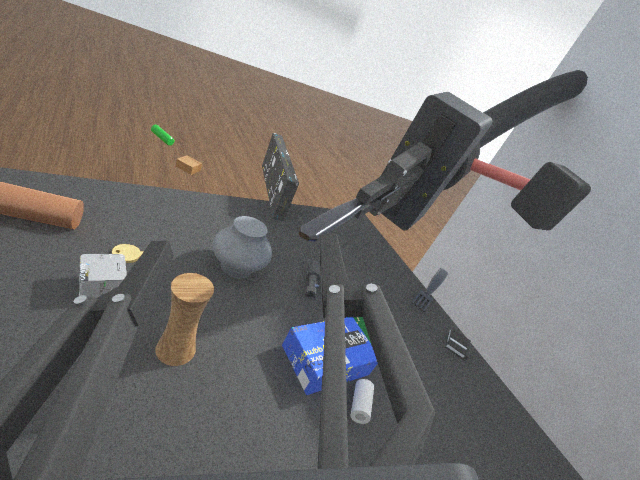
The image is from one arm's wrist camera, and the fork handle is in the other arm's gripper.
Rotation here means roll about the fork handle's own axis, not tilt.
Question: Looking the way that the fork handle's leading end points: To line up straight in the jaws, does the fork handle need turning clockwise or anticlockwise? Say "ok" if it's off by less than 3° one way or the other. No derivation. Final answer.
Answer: anticlockwise
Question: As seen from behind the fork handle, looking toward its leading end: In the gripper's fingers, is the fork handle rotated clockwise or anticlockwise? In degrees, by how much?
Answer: 15° clockwise
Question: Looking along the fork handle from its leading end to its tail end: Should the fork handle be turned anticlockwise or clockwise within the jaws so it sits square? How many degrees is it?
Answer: 15° clockwise
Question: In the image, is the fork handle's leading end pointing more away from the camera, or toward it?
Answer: toward
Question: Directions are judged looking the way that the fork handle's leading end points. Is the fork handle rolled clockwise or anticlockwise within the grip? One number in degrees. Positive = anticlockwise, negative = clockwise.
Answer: -15
